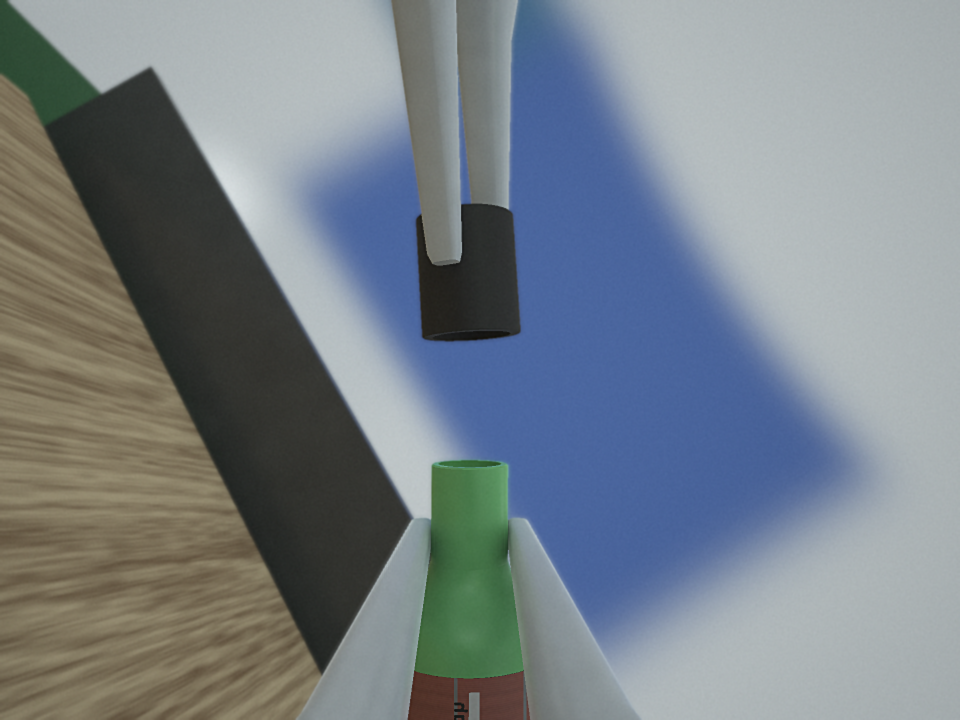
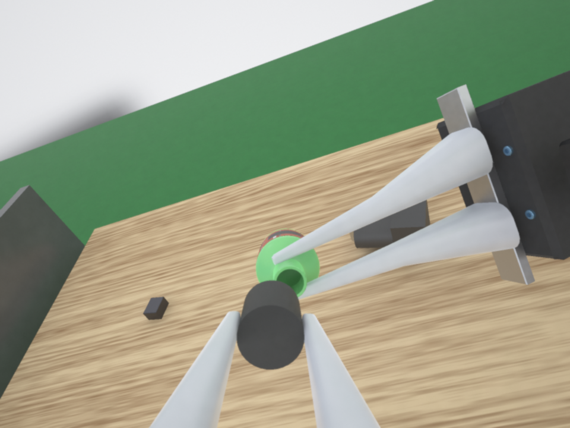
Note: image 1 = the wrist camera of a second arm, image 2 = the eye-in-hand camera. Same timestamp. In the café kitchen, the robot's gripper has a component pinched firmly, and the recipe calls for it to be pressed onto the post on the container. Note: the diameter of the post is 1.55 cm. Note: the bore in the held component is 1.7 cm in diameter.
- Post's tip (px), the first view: (469, 463)
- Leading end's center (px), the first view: (471, 336)
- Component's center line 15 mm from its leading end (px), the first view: (467, 267)
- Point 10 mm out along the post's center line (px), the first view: (469, 413)
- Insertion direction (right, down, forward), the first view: [0.00, 1.00, -0.05]
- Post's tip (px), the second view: (290, 282)
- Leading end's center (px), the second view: (271, 307)
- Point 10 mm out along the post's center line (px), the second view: (290, 288)
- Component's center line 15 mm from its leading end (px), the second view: (271, 323)
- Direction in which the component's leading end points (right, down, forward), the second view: [-0.02, -0.13, 0.99]
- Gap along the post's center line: 26.5 mm
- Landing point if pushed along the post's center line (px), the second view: (272, 289)
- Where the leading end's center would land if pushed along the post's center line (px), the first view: (471, 459)
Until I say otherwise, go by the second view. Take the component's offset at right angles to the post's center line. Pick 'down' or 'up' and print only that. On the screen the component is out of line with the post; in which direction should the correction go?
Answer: up
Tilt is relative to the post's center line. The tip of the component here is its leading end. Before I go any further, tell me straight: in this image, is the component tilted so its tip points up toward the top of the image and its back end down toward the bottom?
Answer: Yes
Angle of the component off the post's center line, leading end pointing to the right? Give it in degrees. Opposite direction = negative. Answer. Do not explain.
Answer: 0
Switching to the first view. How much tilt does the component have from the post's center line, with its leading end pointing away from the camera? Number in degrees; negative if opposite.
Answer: -2
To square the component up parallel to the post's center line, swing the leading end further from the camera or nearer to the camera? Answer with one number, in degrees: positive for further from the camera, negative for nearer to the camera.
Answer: 2
